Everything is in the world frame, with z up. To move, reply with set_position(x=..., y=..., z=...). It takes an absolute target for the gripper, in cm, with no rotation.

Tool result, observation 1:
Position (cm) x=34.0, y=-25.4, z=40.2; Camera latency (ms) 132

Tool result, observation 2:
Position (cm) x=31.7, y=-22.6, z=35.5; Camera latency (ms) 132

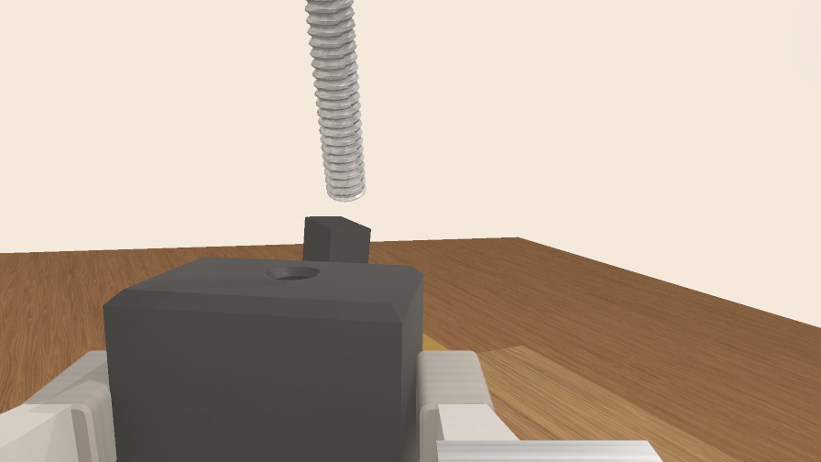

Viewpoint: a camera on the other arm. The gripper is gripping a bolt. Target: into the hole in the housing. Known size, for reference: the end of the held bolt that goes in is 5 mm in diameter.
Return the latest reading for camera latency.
132 ms
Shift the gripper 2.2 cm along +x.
set_position(x=33.9, y=-22.6, z=35.5)
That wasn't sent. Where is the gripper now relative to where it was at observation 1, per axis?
x=-2.3, y=2.8, z=-4.7
